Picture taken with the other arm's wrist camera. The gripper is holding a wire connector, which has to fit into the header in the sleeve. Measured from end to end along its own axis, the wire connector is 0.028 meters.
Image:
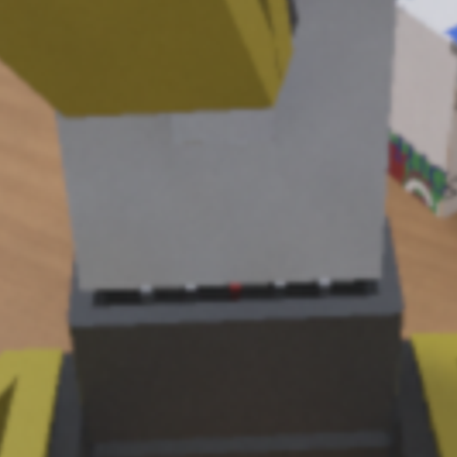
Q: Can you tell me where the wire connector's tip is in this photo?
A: (229, 254)

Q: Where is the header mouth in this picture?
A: (234, 266)

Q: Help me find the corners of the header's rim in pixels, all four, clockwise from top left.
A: (97, 239), (368, 228), (379, 295), (91, 307)

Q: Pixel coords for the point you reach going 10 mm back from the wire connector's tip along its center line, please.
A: (224, 130)

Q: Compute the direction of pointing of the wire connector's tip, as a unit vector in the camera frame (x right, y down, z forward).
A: [0.02, 0.81, 0.59]

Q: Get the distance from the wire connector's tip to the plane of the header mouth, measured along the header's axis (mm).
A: 5.1 mm

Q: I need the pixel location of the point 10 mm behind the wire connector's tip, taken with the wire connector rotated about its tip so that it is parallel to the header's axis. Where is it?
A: (225, 130)

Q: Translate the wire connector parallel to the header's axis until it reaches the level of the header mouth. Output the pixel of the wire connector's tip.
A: (232, 310)

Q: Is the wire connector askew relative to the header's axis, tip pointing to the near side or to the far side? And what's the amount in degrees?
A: 0°

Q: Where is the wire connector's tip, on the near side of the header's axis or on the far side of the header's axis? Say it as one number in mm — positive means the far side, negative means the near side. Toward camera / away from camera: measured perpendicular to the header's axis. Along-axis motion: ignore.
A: -3.8

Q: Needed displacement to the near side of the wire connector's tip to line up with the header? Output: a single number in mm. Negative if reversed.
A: -3.8

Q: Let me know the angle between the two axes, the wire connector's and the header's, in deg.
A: 0°
